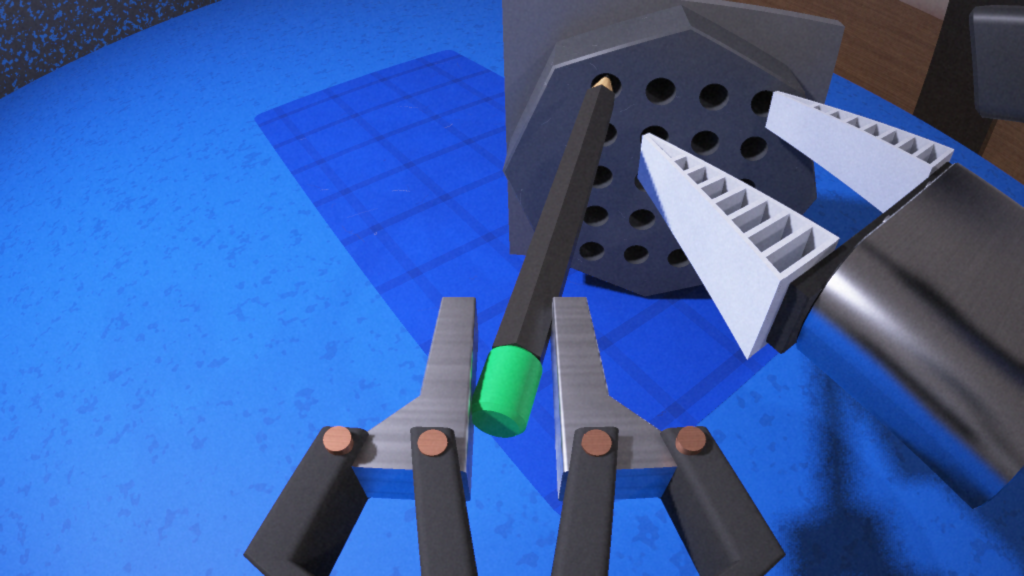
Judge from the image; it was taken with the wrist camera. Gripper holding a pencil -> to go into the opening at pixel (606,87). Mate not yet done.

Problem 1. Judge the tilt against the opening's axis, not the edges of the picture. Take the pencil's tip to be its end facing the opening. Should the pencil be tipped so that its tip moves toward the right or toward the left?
Its tip should move toward the left.

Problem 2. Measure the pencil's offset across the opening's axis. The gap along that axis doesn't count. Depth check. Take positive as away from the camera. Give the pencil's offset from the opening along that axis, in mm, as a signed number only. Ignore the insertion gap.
-11.0

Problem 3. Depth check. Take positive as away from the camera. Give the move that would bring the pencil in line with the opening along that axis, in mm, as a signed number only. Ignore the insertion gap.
+11.0
